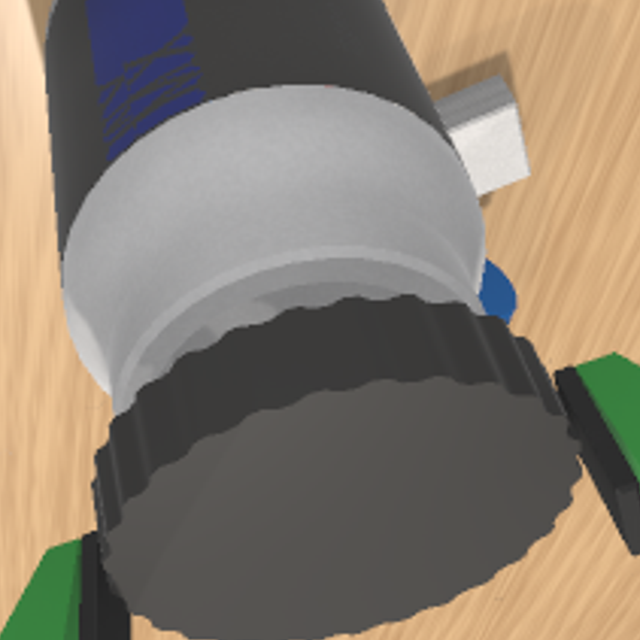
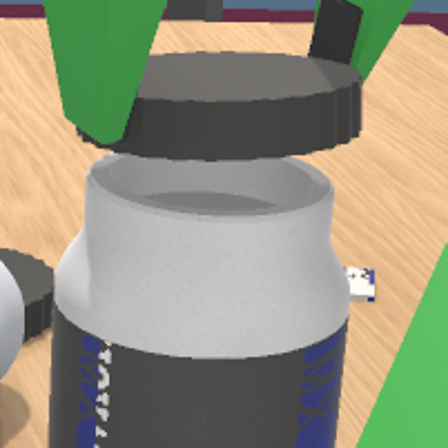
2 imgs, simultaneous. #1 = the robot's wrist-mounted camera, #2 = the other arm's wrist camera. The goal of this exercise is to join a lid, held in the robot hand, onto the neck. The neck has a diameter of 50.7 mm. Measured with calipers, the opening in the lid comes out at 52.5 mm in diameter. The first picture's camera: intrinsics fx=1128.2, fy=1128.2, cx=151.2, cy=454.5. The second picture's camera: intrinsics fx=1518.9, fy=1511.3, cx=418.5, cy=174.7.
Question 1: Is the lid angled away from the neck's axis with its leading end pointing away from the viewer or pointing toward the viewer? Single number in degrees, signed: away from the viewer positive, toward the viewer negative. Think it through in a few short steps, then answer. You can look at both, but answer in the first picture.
Leading end at [319, 457]
10 mm back along its center line: [339, 524]
If it were straight, that would be at [336, 519]
The difference has a component of 5.3 px away from the viewer
At about 4.96 px/mm, that's 5.3 / 4.96 = 1.1 mm
Its rear end leans asin(1.1 / 10) = 6° that way, so its leading end points toward the viewer
So: -6
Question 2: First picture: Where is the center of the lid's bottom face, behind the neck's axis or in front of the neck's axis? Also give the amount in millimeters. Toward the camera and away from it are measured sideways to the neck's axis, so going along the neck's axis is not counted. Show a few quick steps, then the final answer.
The first picture: leading end at [319, 457], neck at [305, 404]
The second picture: leading end at [220, 128], neck at [212, 176]
Let g be the gap along the axis, d the offset away from the first picture's camera, and s the offset to the right in the first picture
s ≈ 0.0 mm
In the first picture it looks 6.8 mm out along the axis: 0.74 g + 0.67 d = 6.8
In the second picture it looks 9.7 mm out along the axis: 0.95 g + 0.25 d - 0.19 s = 9.7
Solving: g = 10.6 mm, d = -1.6 mm
So: 1.6 mm in front
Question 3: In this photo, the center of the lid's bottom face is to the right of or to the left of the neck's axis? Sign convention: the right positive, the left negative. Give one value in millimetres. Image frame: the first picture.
0.0
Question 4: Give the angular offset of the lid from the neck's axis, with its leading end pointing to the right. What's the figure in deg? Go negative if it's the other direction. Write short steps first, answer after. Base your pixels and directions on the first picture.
Leading end at [319, 457]
10 mm back along its center line: [339, 524]
If it were straight, that would be at [336, 519]
The difference has a component of 1.7 px to the right
At about 8.48 px/mm, that's 1.7 / 8.48 = 0.2 mm
Its rear end leans asin(0.2 / 10) = 1° that way, so its leading end points to the left
So: -1
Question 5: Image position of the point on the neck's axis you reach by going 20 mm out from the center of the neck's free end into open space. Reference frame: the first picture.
[337, 523]
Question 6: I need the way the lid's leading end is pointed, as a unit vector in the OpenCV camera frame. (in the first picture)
[-0.15, -0.80, 0.58]
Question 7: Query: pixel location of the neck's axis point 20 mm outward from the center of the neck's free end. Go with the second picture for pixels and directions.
[219, 82]
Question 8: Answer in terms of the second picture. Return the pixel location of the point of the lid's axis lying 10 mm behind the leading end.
[220, 80]
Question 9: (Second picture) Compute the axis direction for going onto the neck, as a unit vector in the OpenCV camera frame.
[-0.11, 0.95, 0.30]
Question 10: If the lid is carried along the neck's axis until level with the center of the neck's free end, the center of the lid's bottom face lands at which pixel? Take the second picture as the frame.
[217, 178]
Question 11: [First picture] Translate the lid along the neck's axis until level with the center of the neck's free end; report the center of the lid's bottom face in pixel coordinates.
[302, 396]
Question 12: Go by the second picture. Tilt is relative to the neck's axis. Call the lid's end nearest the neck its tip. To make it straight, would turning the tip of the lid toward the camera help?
No
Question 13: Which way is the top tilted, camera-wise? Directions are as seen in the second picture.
Away from the camera.
